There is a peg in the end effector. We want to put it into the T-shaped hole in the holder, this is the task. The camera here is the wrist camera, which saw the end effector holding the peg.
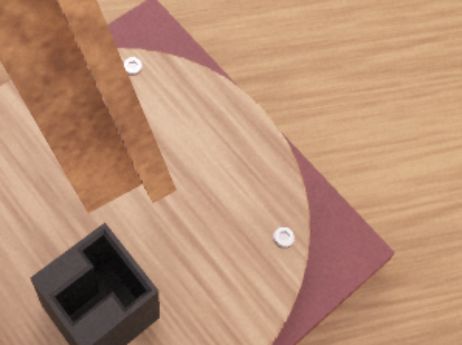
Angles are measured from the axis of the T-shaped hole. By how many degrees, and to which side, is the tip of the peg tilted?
11° to the right
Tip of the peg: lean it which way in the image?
Left
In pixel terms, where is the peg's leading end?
(121, 180)
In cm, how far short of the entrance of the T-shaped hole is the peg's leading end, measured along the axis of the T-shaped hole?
5.7 cm
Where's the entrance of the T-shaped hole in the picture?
(94, 284)
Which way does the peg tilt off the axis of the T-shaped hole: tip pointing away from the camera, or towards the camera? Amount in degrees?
13° towards
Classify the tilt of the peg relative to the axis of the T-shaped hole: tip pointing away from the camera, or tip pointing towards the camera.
Towards
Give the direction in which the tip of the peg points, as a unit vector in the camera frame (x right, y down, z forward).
[0.18, 0.68, 0.71]
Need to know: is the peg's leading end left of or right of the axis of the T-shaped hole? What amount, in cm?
0.9 cm right
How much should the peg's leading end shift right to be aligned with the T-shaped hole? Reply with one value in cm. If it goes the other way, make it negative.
-0.9
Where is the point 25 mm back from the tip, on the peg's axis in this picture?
(83, 104)
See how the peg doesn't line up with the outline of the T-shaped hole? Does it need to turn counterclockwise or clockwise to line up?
counterclockwise
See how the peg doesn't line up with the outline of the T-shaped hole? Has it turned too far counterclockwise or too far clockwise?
clockwise
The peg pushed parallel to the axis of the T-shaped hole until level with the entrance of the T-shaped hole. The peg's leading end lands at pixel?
(129, 267)
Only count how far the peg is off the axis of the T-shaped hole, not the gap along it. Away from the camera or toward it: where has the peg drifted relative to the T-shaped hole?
Away from it
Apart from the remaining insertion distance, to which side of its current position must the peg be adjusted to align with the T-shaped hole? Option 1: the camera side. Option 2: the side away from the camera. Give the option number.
1
